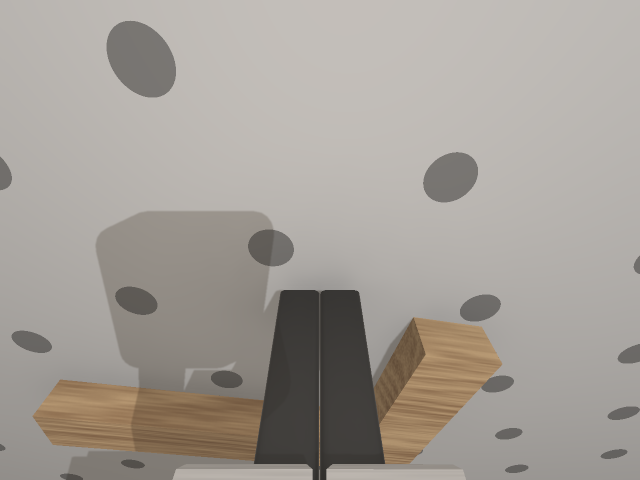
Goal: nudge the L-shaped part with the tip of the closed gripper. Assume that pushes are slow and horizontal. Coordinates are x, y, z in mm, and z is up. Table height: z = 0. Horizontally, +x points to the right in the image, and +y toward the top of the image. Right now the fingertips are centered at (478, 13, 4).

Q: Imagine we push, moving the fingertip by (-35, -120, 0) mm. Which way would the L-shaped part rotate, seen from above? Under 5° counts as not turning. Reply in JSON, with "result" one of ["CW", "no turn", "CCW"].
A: {"result": "CCW"}
